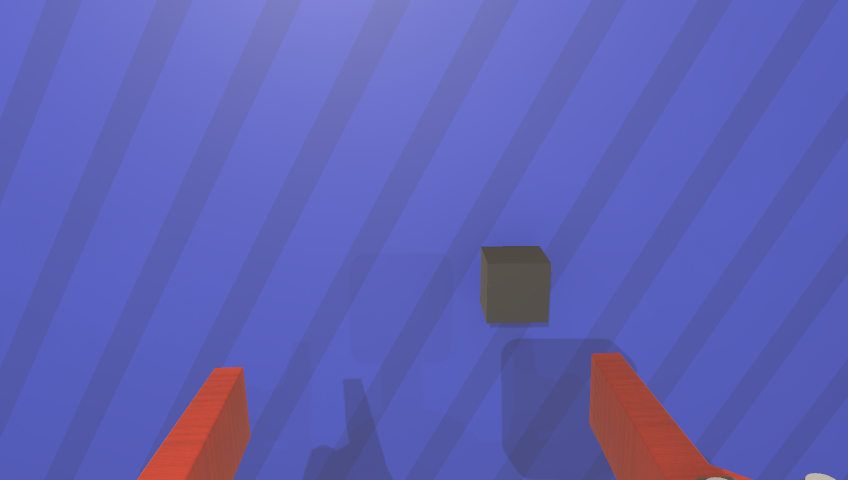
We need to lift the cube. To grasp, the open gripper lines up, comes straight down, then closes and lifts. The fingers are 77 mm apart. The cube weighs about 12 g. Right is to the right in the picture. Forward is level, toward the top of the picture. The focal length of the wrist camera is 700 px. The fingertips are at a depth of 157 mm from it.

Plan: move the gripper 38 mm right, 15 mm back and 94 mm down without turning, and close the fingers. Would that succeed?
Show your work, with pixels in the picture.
Open fingertips: (414, 312) and (627, 304)
Their height above the table: 33 mm
Way in: clear.
Between the pads: nothing. They close 9 mm short of it.
Answer: No

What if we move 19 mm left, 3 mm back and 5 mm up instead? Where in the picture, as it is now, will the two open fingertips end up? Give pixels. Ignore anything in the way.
(156, 429) and (510, 415)

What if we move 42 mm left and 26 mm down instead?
(103, 355) and (402, 344)

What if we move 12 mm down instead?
(258, 378) and (577, 366)

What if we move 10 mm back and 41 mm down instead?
(281, 363) and (552, 353)

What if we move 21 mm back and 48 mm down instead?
(287, 389) and (545, 380)
